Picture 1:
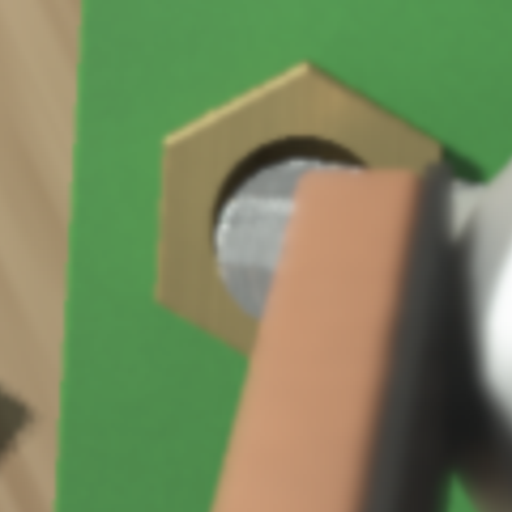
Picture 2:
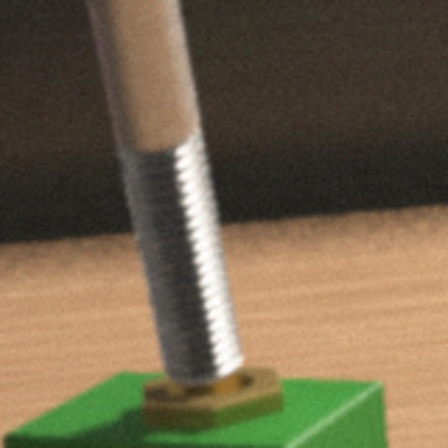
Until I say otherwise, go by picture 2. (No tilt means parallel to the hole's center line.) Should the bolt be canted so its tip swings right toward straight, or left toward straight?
Left

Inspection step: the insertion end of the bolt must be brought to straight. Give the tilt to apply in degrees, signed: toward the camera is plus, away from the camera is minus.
17.8°

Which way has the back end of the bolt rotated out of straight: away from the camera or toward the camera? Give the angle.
Toward the camera, 17.8°

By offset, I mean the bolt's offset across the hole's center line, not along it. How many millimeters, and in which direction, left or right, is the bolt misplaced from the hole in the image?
0.9 mm, left
